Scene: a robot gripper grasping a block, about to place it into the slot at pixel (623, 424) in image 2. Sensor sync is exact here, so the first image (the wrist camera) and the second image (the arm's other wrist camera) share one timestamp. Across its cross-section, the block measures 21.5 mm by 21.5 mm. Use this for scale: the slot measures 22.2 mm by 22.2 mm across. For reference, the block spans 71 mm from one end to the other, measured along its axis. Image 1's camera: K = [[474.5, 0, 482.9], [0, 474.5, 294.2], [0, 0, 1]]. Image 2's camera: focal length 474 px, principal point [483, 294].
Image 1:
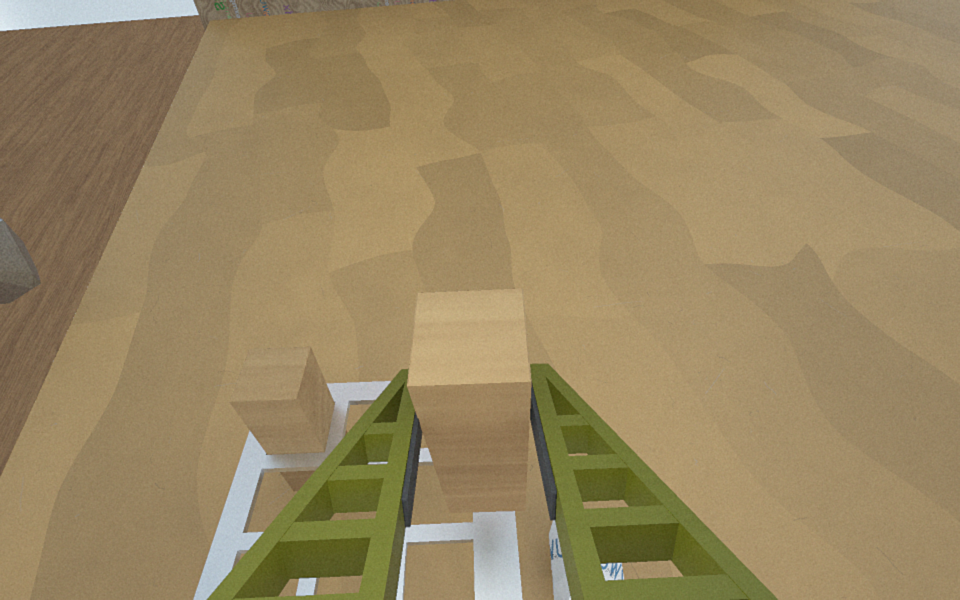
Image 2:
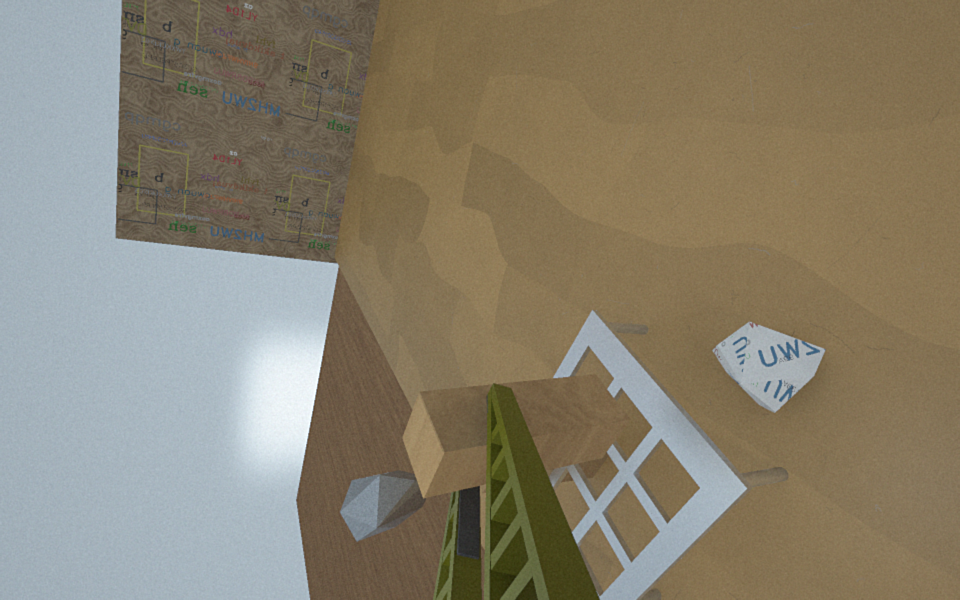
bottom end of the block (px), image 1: [486, 474]
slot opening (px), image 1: [440, 490]
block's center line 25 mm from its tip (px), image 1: [482, 438]
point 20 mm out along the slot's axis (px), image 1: [436, 465]
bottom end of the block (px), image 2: [599, 415]
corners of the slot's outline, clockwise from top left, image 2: [621, 387], [652, 427], [625, 462], [597, 421]
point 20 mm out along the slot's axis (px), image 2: [587, 427]
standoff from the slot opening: 29.3 mm
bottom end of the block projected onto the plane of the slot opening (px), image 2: [654, 412]
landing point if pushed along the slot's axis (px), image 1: [487, 511]
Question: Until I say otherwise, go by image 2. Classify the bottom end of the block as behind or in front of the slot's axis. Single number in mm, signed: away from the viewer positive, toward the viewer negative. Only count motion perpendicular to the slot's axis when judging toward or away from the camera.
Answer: -17.4
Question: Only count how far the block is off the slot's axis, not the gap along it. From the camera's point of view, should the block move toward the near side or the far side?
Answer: Toward the far side.
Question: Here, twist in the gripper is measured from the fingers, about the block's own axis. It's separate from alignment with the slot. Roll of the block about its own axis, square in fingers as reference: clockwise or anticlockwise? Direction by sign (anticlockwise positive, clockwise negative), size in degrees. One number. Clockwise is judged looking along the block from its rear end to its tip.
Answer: -2
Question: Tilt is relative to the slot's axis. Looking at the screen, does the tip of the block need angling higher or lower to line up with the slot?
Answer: Lower
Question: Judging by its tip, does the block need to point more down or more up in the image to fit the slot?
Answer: down
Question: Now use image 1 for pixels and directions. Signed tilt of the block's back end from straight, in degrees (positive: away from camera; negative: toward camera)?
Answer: -3°
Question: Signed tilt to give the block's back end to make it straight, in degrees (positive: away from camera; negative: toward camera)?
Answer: +3°
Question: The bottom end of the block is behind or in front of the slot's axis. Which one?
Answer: in front
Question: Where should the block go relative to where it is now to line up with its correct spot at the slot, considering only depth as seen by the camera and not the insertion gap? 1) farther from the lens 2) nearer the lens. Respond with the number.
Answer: 1
